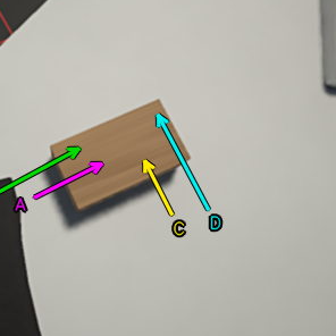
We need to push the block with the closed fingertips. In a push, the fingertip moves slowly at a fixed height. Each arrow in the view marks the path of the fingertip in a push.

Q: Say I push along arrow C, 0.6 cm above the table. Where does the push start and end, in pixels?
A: From (171, 214) to (145, 161)

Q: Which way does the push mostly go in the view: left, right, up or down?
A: up

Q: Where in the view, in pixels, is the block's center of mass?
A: (117, 157)

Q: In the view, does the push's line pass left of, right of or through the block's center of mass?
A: Right of it

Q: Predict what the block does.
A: It slides, and turns counterclockwise by about 15° (seen from above).
